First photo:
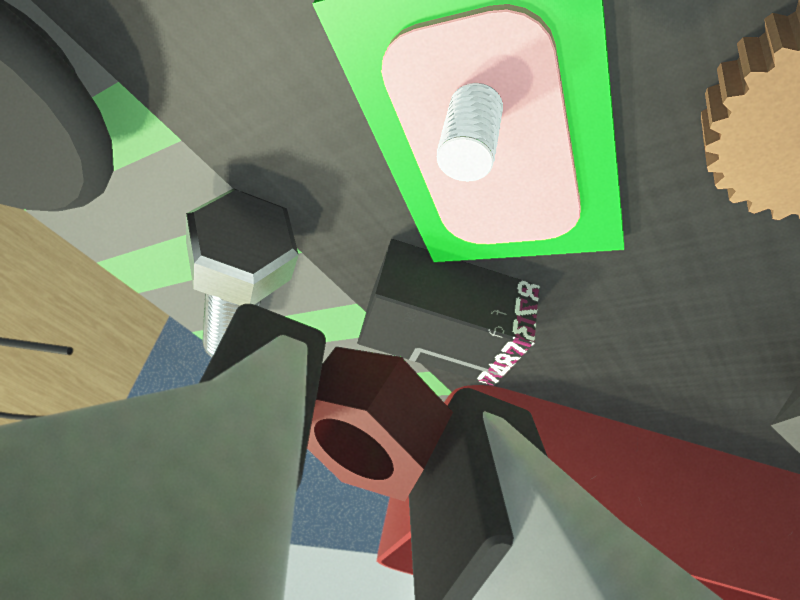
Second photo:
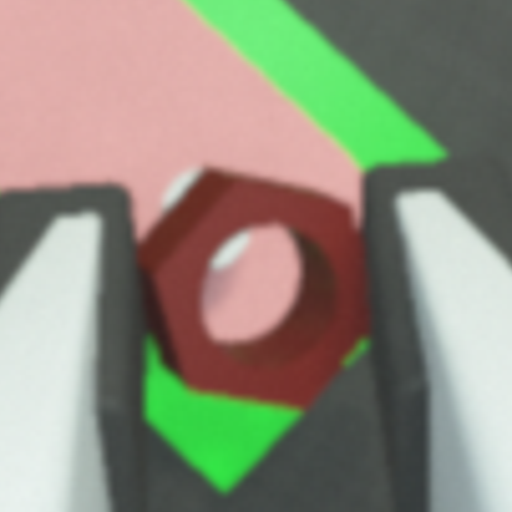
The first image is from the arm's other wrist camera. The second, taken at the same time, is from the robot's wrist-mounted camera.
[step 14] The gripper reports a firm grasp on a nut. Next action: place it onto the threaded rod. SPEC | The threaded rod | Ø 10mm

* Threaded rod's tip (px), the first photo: (464, 161)
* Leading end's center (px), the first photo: (386, 396)
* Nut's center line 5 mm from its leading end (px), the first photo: (367, 427)
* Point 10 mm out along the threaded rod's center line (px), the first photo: (455, 203)
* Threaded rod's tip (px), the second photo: (204, 224)
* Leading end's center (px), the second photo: (235, 274)
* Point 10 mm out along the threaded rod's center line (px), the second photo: (202, 236)
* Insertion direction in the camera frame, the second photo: [0.06, -0.01, 1.00]
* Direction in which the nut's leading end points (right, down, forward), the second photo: [-0.25, -0.06, 0.97]
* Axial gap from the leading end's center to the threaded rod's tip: 44.7 mm
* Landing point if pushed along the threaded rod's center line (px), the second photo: (235, 213)
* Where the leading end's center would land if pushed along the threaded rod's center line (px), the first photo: (444, 156)

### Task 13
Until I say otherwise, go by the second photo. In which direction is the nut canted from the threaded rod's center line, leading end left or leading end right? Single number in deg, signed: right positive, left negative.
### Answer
-18

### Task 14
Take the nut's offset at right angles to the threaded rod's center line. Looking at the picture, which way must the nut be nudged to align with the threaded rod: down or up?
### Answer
Down

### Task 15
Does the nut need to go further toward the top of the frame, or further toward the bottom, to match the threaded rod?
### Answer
Further toward the bottom

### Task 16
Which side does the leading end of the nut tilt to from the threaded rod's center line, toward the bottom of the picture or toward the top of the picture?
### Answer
Up

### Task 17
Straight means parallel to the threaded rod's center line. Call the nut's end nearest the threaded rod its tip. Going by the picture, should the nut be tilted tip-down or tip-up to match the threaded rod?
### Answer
tip-down

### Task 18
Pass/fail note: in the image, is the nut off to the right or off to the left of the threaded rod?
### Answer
Off to the right

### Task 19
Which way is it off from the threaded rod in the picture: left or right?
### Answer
Right

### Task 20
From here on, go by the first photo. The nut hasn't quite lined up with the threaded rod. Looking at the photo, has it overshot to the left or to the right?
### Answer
It has overshot to the left.

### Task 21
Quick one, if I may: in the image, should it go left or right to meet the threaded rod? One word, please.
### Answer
right

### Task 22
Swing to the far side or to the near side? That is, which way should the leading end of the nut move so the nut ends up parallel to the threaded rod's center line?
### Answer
Near side

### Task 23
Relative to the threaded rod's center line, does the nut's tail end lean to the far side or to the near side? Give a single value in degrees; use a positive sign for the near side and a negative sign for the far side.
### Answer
10
